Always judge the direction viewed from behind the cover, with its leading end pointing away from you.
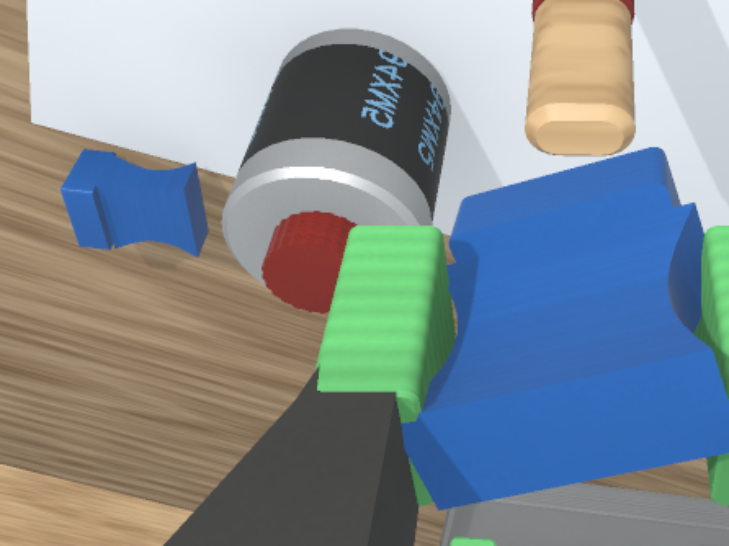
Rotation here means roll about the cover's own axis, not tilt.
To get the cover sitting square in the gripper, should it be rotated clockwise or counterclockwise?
clockwise
